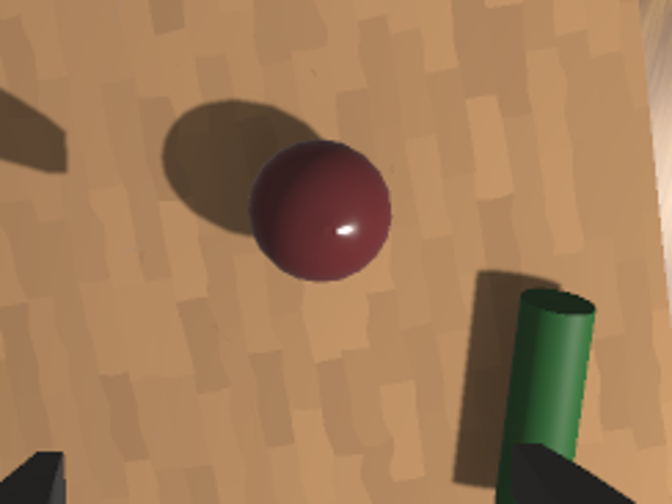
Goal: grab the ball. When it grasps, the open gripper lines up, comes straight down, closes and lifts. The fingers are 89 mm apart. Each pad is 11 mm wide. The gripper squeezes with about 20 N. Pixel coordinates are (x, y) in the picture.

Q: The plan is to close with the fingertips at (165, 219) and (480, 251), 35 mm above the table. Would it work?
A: No.
